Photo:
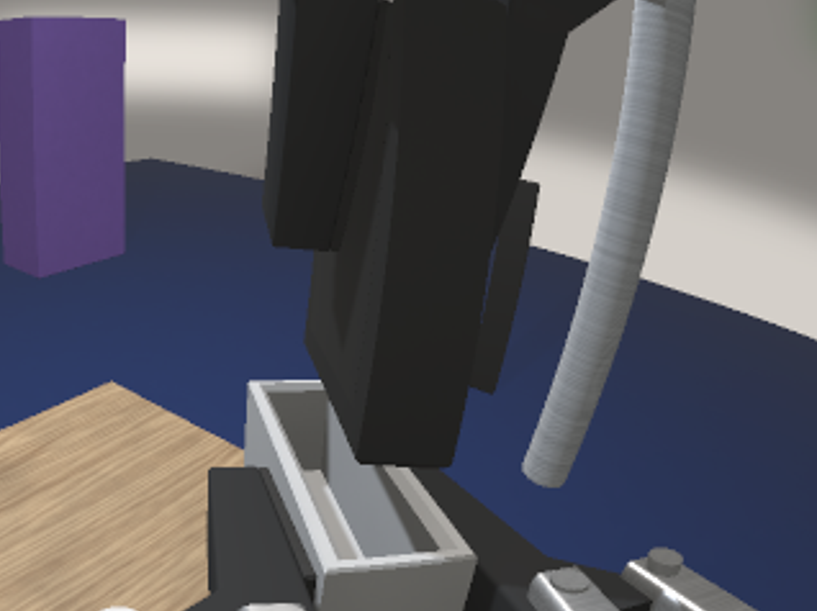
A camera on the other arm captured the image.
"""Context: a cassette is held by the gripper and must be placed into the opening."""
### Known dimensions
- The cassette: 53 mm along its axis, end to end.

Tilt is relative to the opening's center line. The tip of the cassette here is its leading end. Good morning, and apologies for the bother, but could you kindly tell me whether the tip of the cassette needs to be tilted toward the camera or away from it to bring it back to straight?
Away
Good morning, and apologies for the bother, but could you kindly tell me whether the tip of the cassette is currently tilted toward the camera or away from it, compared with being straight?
Toward
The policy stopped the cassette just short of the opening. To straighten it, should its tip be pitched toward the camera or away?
Its tip should be pitched away from the camera.
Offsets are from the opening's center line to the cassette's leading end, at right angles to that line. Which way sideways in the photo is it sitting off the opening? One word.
right
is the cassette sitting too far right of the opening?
yes
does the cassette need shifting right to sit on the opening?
no
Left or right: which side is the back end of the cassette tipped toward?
Right
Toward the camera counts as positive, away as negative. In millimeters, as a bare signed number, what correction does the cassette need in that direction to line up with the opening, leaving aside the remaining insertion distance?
4.1
